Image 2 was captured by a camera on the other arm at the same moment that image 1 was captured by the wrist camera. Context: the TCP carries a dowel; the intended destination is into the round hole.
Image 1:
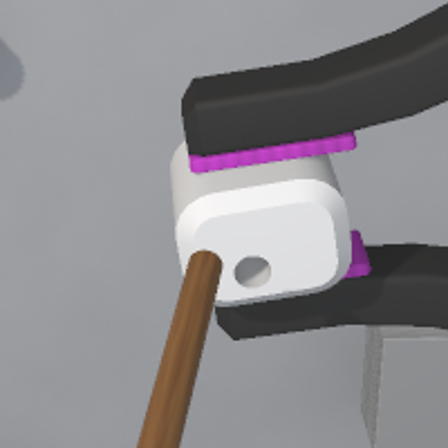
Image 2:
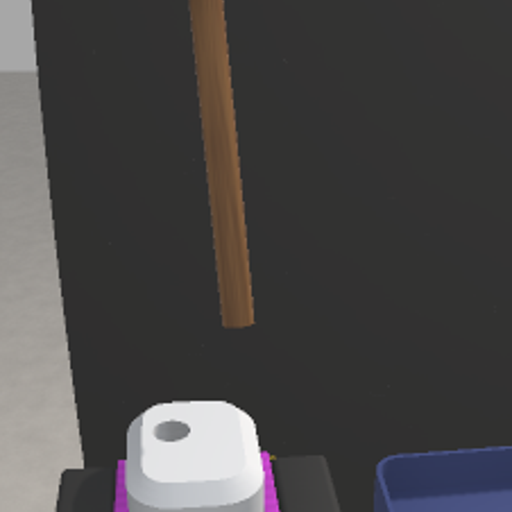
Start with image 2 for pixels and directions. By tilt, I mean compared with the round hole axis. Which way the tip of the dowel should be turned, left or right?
It should be turned to the left.

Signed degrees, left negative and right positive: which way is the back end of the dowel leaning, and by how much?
-4°

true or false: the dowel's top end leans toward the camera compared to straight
false

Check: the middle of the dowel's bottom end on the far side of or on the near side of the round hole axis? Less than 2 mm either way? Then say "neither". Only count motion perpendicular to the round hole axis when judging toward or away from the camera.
far side

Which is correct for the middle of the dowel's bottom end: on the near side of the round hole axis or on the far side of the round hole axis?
far side
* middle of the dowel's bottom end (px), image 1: (205, 264)
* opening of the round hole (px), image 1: (252, 272)
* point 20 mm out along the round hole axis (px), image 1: (268, 359)
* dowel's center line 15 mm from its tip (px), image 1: (185, 342)
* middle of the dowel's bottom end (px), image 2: (238, 323)
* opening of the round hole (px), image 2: (171, 430)
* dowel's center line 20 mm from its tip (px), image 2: (222, 167)
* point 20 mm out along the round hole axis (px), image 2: (161, 290)
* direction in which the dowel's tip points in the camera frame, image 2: [0.10, 0.96, 0.27]
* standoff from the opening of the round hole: 12 mm
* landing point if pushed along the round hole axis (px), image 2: (240, 404)
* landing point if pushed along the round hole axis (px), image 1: (199, 216)
